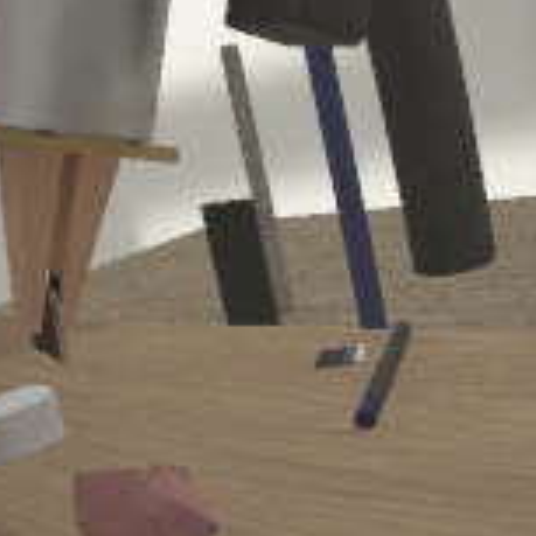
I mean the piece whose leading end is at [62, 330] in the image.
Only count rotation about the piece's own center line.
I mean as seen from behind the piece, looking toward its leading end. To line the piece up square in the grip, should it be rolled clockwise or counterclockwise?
counterclockwise
